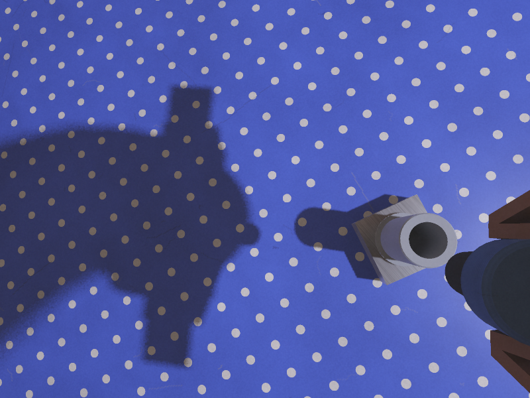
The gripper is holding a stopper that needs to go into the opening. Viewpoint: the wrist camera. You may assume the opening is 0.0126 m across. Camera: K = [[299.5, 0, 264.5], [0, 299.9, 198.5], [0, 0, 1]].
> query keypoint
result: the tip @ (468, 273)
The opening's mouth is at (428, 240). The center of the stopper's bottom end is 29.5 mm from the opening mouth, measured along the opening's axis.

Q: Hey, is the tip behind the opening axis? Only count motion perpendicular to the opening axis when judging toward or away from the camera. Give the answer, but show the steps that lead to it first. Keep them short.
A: Tip at (468, 273), opening at (428, 240)
Gap along the axis ≈ 29.5 mm
Pushed straight in, it lands at (423, 262)
Its miss has a component of 2.7 px toward the viewer
Scale that way ≈ 3.12 px/mm
Offset = 2.7 / 3.12 = 0.9 mm
Answer: no
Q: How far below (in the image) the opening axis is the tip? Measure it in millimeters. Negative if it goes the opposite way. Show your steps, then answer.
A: Tip at (468, 273), opening at (428, 240)
Gap along the axis ≈ 29.5 mm
Pushed straight in, it lands at (423, 262)
Its miss has a component of 23.2 px toward the bottom of the picture
Scale that way ≈ 2.93 px/mm
Offset = 23.2 / 2.93 = 7.9 mm
Answer: 7.9
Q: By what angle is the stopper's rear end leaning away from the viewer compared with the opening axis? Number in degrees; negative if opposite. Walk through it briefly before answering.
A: Tip at (468, 273)
20 mm back along its center line: (517, 286)
If it were straight, that would be at (527, 287)
The difference has a component of 9.1 px toward the viewer
At about 6.21 px/mm, that's 9.1 / 6.21 = 1.5 mm
Its rear end leans asin(1.5 / 20) = 4° that way, so its tip points away from the viewer
Answer: -4
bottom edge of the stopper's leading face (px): (467, 295)
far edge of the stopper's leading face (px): (493, 277)
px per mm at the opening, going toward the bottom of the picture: 2.9
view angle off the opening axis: 20 degrees
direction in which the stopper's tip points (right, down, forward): [0.21, 0.12, 0.97]
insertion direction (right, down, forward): [0.14, 0.12, 0.98]
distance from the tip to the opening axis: 8.0 mm
